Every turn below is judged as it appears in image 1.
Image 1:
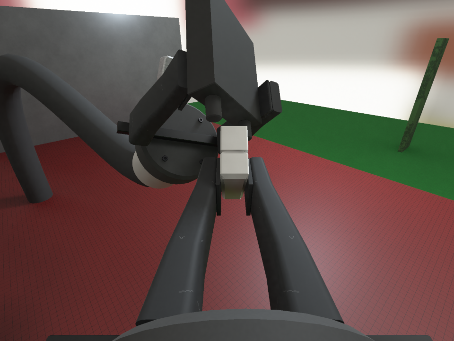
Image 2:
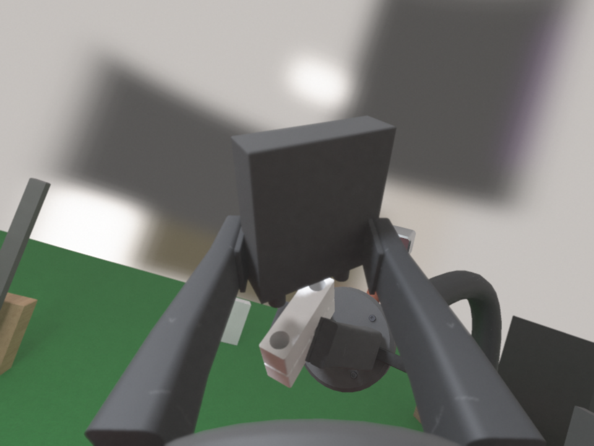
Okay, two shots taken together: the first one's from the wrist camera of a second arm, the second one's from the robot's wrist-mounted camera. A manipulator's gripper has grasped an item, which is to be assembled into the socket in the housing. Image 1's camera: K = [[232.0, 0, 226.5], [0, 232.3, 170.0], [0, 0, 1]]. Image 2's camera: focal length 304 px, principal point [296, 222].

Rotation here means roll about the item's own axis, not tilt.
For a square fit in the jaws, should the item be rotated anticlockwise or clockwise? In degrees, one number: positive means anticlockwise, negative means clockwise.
29
